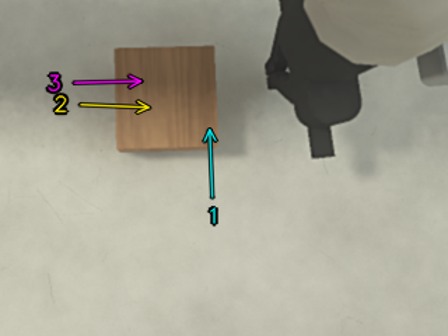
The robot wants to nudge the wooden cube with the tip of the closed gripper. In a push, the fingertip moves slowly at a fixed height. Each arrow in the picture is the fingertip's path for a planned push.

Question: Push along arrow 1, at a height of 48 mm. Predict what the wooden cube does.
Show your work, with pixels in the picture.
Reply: The push goes from (212, 197) to (209, 129).
In the picture, it goes mostly up.
The center of mass is at (164, 102).
The push's line passes right of the center of mass.
Pushing up, right of the center of mass, turns it counterclockwise.
Answer: It slides, and turns counterclockwise by about 20° (seen from above).
